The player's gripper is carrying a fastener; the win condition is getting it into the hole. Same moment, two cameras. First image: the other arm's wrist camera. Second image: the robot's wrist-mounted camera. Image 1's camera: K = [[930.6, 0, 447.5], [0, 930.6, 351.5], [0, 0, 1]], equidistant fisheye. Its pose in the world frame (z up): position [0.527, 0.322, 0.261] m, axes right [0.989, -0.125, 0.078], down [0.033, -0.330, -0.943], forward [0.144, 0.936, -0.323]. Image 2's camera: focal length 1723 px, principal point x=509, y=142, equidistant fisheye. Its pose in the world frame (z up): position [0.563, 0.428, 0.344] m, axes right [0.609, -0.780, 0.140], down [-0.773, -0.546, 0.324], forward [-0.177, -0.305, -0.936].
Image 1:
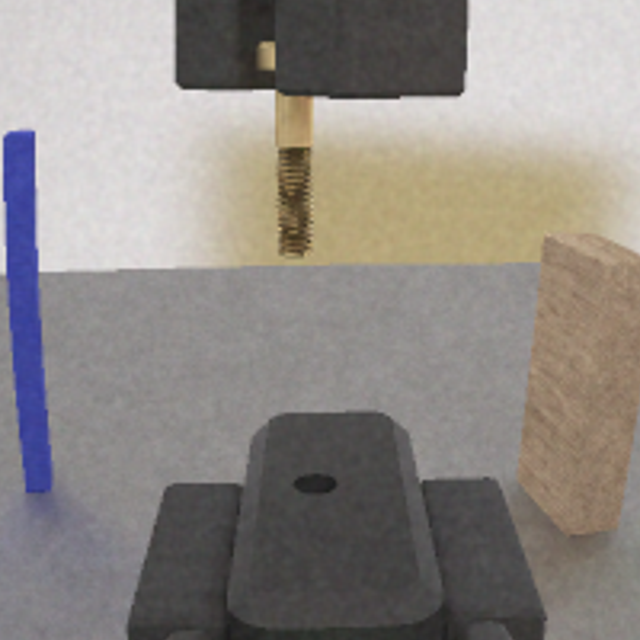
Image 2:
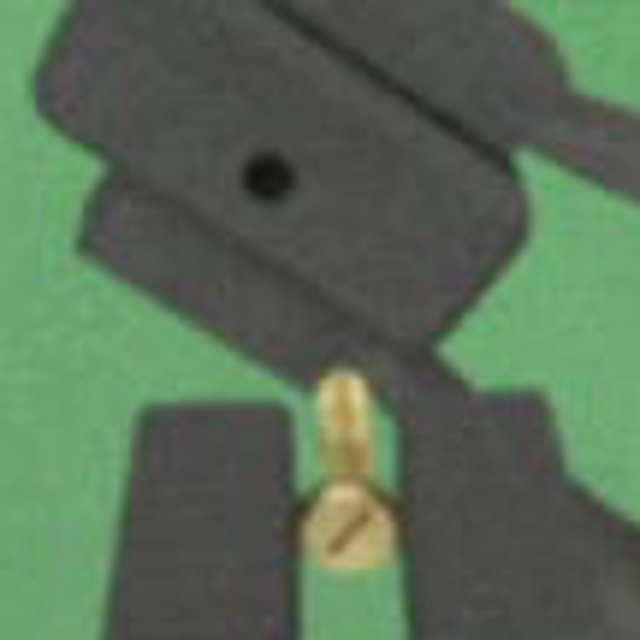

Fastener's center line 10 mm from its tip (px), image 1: x=294, y=126
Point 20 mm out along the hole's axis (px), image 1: x=310, y=278
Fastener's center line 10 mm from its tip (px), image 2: x=345, y=473
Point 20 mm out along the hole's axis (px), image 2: x=261, y=295
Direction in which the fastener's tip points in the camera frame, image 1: [-0.03, 0.94, 0.33]

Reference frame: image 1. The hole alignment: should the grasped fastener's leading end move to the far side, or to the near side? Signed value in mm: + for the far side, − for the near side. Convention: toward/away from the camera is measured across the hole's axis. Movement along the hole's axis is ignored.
+7.1
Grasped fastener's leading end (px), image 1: x=295, y=253

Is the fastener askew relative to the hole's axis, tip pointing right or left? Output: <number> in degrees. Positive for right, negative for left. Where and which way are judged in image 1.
0
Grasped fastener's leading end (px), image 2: x=342, y=391
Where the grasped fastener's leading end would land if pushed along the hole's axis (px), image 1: x=303, y=521
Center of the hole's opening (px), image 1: x=315, y=484
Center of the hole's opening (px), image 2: x=268, y=178
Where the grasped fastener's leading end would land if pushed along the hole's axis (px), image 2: x=336, y=239
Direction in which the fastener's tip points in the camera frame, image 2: [-0.11, -0.36, 0.93]

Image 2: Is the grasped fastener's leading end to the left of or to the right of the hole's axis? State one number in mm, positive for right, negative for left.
+5.3

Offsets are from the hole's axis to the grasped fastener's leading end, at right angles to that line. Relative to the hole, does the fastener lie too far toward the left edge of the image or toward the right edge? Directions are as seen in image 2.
It lies too far toward the right edge.
